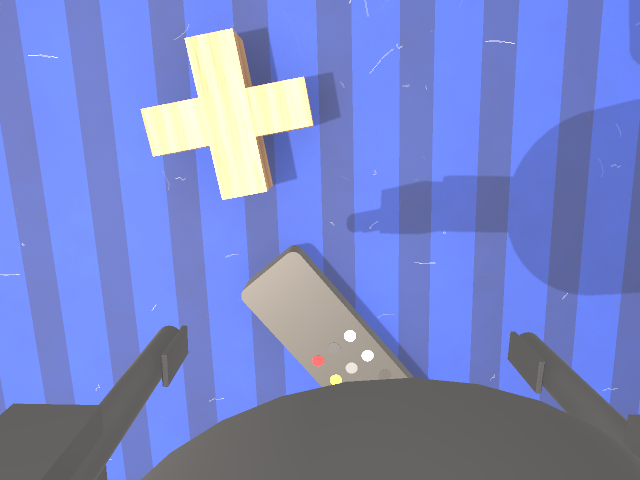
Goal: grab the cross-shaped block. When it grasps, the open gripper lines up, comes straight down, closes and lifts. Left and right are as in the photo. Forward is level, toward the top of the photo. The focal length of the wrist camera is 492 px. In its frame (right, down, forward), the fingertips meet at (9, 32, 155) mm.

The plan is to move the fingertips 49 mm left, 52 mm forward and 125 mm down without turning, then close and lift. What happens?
It's held firmly, and lifts cleanly.

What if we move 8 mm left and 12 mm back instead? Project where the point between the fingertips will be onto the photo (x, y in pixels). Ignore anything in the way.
(321, 375)

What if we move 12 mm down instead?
(346, 327)

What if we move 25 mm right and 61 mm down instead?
(399, 283)

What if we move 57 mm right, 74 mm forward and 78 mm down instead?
(470, 109)
